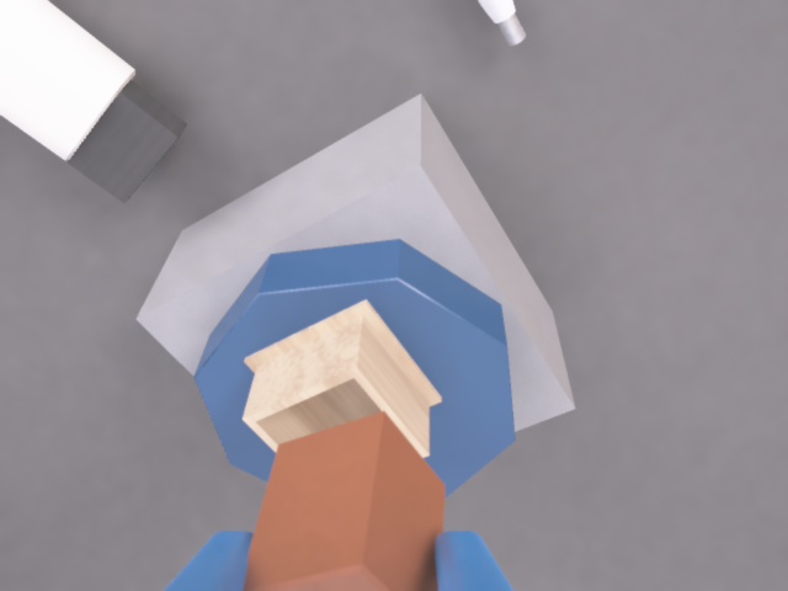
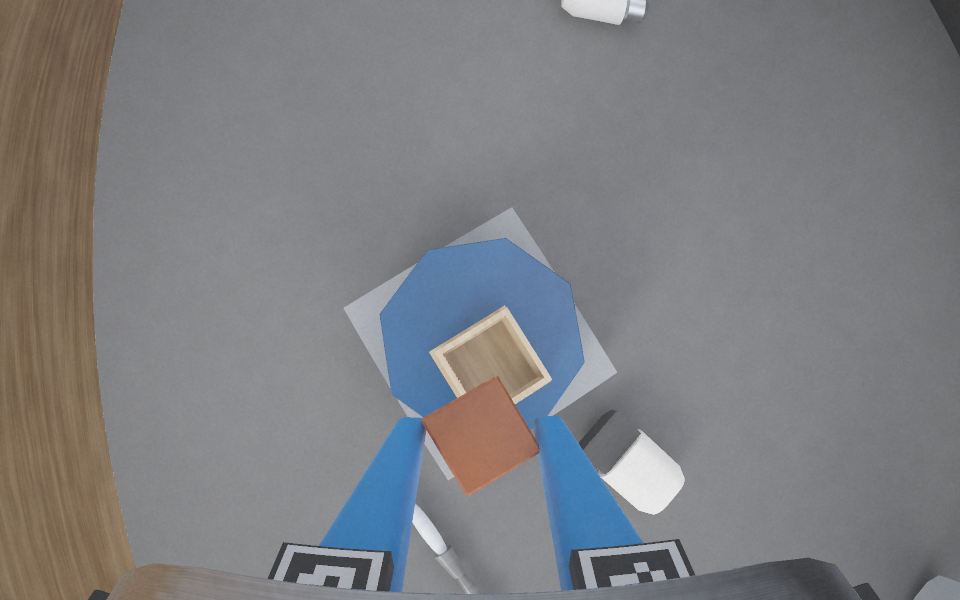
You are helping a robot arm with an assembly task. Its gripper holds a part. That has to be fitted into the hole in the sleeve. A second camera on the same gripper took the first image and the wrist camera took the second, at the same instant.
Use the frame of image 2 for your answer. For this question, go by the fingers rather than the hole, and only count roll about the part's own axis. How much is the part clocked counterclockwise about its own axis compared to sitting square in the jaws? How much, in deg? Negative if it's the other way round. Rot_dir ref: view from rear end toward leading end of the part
30

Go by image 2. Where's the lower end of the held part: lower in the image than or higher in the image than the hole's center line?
lower

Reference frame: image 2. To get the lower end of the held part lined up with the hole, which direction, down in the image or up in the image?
up

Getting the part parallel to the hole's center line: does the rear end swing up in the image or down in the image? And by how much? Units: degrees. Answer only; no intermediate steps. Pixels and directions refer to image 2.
4 degrees down

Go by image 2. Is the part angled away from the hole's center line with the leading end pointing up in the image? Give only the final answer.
no

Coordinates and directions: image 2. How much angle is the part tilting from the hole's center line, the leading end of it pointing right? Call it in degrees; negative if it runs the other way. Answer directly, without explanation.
-4

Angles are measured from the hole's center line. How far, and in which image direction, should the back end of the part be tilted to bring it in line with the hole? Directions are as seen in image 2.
4° to the left
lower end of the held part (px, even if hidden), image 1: (363, 462)
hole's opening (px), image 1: (337, 437)
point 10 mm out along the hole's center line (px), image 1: (331, 478)
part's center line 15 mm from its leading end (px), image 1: (349, 548)
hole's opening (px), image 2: (493, 366)
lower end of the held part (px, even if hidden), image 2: (472, 430)
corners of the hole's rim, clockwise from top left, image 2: (442, 354), (505, 315), (544, 377), (481, 417)
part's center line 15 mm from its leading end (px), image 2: (478, 434)
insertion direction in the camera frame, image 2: [-0.03, 0.14, 0.99]
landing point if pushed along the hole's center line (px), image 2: (471, 422)
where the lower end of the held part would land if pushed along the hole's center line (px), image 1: (371, 371)
